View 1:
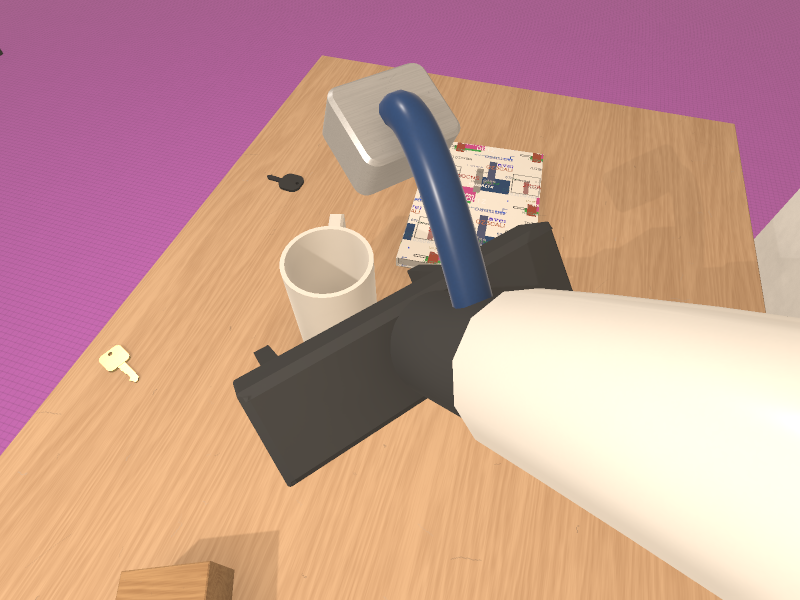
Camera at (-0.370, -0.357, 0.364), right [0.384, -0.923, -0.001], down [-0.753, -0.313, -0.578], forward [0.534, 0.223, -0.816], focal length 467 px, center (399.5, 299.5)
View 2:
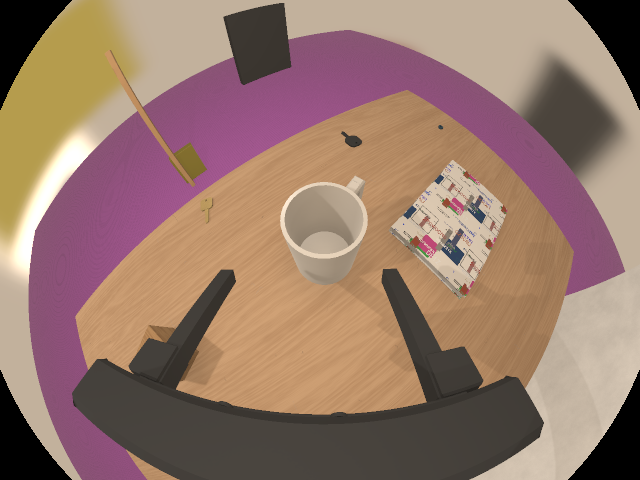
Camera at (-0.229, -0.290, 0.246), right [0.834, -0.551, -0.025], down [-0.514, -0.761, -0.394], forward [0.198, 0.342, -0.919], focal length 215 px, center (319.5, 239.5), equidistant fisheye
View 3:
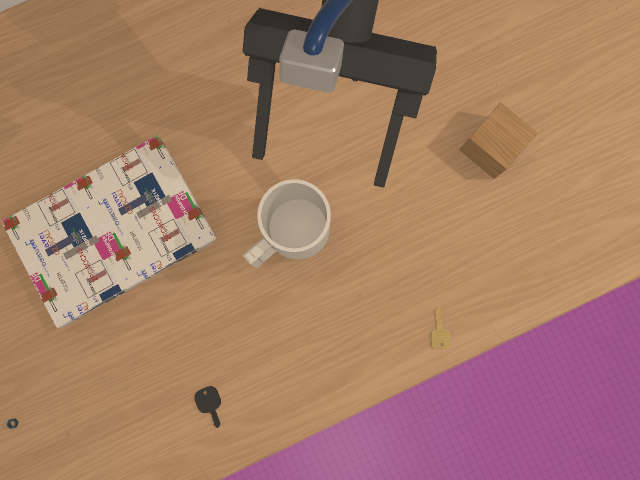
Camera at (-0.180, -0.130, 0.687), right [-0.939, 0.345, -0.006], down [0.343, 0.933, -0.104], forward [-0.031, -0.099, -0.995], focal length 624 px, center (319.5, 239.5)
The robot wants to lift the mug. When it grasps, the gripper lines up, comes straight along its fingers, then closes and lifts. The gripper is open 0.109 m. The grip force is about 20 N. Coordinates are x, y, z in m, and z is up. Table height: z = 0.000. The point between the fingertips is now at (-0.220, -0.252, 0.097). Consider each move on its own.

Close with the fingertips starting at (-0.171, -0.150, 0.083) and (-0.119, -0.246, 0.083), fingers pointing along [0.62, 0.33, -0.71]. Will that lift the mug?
No

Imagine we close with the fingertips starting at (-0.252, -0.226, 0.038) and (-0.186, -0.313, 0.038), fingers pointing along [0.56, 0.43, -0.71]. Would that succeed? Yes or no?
No

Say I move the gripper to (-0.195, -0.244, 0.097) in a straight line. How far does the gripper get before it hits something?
All the way

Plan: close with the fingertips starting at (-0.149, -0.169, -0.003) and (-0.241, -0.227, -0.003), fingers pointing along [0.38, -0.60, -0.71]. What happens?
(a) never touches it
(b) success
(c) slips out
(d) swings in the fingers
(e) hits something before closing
e

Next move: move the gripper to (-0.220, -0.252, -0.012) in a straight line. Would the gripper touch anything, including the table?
Yes

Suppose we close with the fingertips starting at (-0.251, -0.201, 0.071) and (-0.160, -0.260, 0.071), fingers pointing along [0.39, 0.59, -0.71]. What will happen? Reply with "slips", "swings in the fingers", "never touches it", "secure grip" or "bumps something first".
slips

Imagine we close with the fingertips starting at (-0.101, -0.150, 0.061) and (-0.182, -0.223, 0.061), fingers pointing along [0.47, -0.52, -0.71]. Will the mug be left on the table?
Yes.

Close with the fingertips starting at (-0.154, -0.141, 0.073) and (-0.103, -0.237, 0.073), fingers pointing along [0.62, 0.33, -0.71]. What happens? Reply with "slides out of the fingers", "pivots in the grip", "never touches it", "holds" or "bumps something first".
holds

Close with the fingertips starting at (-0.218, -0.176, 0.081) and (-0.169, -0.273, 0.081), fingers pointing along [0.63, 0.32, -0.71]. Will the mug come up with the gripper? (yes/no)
yes

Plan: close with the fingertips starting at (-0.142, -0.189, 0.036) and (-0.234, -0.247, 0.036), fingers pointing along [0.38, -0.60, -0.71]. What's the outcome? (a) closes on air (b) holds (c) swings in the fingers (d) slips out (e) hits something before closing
b

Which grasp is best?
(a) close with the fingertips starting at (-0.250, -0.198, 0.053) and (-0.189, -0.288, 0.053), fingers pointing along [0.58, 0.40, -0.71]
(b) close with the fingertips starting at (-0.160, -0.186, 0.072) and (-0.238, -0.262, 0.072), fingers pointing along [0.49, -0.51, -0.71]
(b)

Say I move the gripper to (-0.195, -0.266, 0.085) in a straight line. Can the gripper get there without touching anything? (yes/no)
yes

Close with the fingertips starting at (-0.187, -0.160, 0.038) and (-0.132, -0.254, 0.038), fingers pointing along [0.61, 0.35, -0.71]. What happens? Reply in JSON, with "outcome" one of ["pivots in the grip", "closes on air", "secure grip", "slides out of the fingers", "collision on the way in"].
{"outcome": "secure grip"}
